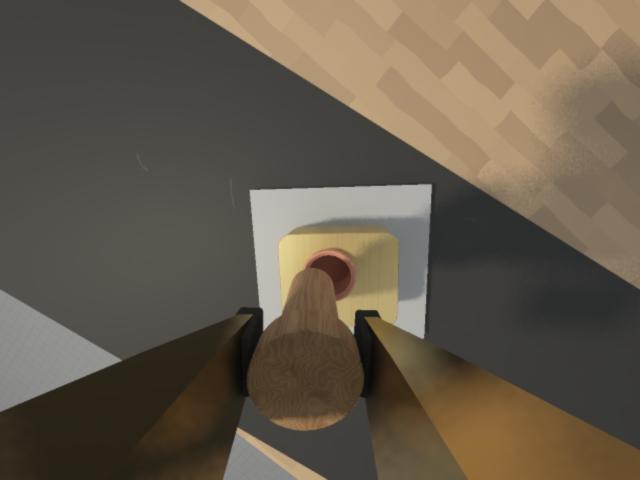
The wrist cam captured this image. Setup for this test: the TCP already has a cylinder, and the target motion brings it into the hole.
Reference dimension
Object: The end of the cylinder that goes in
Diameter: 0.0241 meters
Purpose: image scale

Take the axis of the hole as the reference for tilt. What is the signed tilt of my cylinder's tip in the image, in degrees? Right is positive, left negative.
-6.3°
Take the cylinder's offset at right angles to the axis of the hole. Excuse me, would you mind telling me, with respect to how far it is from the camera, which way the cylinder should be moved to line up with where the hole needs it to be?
Nearer the camera
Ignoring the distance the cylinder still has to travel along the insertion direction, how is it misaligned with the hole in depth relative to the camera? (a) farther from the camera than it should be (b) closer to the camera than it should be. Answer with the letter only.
a
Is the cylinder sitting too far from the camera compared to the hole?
Yes
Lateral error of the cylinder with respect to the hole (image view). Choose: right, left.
Left
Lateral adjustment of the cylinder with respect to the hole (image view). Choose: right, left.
Right
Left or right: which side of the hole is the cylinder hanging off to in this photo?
left
